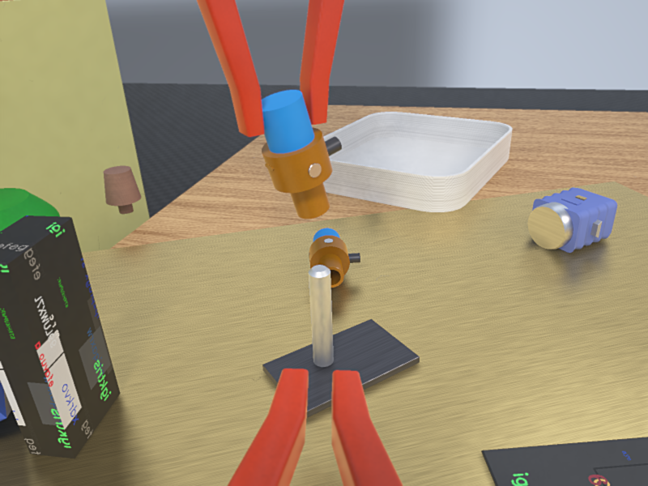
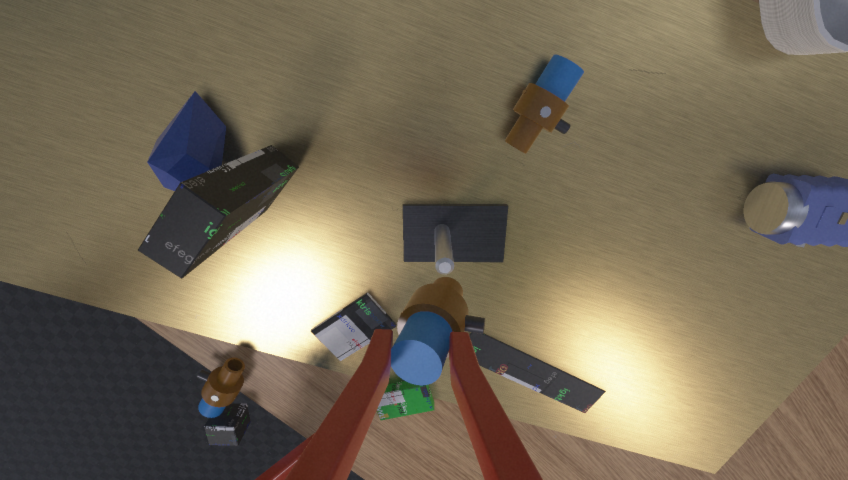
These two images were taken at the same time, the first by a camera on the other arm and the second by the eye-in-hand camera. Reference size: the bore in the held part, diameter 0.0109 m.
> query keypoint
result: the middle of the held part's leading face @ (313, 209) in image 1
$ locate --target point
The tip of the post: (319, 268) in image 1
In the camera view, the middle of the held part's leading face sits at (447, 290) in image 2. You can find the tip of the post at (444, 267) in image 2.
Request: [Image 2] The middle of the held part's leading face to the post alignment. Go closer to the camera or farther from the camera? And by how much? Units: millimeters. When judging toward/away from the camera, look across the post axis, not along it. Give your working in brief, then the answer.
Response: Image 2: leading end at (447, 290), post at (444, 267)
Image 1: leading end at (313, 209), post at (319, 268)
Let g be the gap along the axis, d the offset away from image 2's camera, and s the offset to the right in image 2
s ≈ 0.3 mm
In image 2 it looks 10.7 mm out along the axis: 0.46 g + 0.89 d = 10.7
In image 1 it looks 25.6 mm out along the axis: 0.87 g - 0.4 d + 0.29 s = 25.6
Solving: g = 28.2 mm, d = -2.5 mm
Final answer: 2.5 mm farther

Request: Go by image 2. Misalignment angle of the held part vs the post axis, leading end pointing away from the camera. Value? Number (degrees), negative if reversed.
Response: 2

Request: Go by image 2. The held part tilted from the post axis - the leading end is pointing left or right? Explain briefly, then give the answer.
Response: Leading end at (447, 290)
50 mm back along its center line: (415, 361)
If it were straight, that would be at (453, 366)
The difference has a component of 37.6 px left
At about 2.93 px/mm, that's 37.6 / 2.93 = 12.8 mm
Its tail end leans asin(12.8 / 50) = 15° that way, so its leading end points right
Final answer: Right
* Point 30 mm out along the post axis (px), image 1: (316, 207)
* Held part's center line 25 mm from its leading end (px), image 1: (297, 159)
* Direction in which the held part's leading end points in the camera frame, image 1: [0.26, 0.79, 0.55]
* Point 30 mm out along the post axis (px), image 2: (447, 297)
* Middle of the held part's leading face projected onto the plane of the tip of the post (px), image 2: (445, 263)
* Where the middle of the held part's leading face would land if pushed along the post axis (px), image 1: (316, 266)
